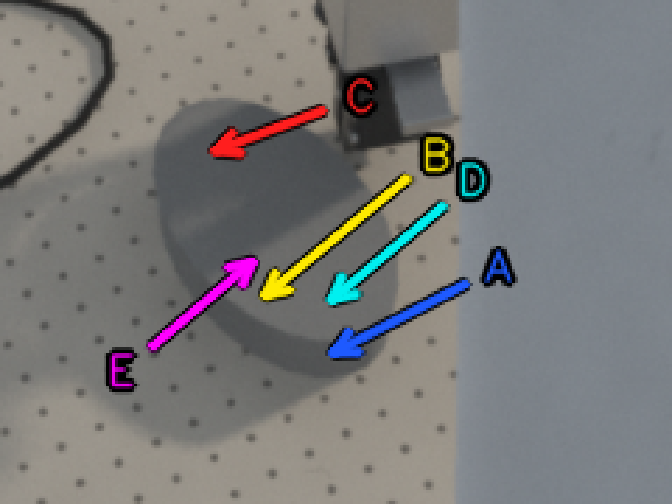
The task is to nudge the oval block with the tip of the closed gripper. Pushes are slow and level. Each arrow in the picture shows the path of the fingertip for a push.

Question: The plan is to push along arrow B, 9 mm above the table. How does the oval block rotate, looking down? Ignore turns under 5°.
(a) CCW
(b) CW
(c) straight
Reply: b
